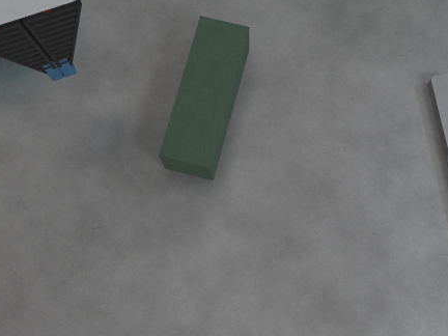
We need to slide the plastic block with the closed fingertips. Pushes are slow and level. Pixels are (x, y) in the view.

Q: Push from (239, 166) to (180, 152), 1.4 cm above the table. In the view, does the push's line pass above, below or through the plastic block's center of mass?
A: Below it

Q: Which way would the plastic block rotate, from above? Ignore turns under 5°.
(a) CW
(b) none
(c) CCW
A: a
